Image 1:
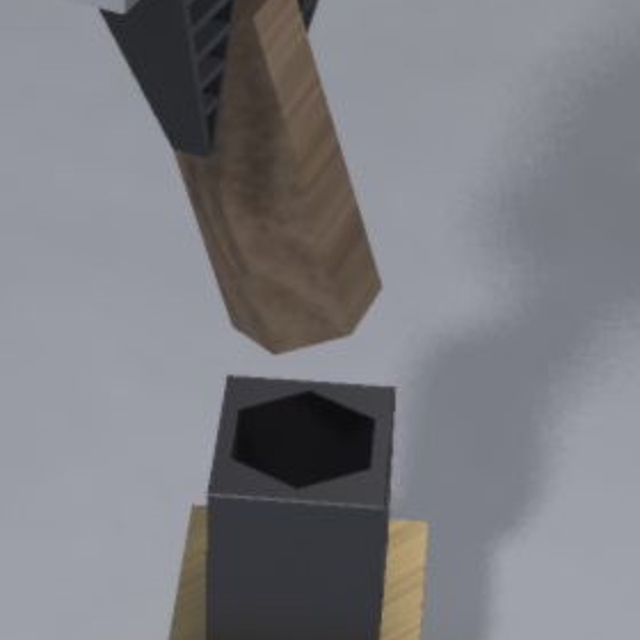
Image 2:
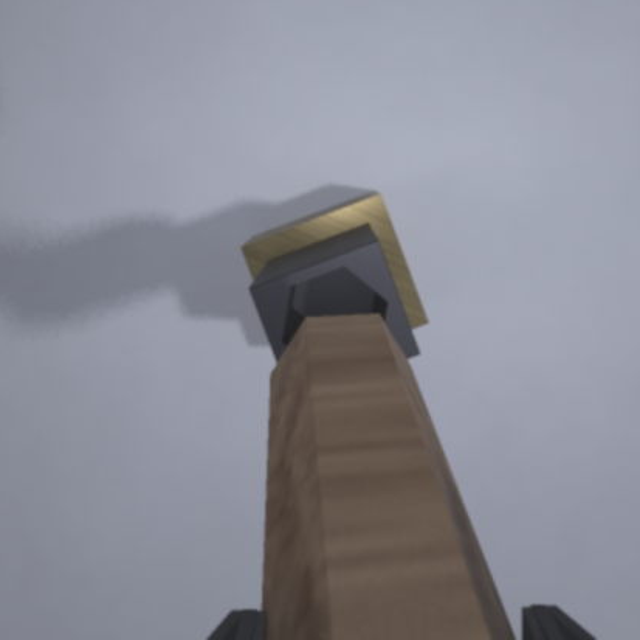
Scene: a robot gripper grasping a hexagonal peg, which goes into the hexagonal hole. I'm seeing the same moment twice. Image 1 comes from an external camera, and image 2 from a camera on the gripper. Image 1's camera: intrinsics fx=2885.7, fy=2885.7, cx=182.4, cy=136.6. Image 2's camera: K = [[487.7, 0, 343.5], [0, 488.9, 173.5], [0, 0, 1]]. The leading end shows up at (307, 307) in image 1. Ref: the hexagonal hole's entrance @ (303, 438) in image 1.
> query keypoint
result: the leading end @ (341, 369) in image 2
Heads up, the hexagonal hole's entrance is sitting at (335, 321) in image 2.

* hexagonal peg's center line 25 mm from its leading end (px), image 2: (357, 457)
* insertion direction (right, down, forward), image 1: [0.00, 0.85, 0.53]
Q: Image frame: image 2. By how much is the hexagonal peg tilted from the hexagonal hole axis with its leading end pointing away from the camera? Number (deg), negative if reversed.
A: -15
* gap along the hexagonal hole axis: 37.0 mm
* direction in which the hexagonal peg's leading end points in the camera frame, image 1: [0.27, 0.83, 0.49]
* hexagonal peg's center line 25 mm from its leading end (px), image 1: (277, 212)
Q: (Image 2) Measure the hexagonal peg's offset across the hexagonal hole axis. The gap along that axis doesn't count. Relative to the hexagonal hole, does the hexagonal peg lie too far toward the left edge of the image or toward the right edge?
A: It lies too far toward the right edge.
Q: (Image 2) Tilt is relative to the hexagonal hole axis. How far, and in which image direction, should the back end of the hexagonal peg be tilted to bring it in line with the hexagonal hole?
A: 6° to the left
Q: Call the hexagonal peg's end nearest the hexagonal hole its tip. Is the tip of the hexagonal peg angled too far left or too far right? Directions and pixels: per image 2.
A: Too far left
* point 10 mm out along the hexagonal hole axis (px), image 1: (304, 402)
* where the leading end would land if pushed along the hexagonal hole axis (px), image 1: (303, 443)
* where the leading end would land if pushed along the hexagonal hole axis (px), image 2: (340, 320)
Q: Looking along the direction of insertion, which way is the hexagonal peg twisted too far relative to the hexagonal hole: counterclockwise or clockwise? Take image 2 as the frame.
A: clockwise
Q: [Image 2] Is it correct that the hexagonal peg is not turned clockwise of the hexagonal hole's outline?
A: No
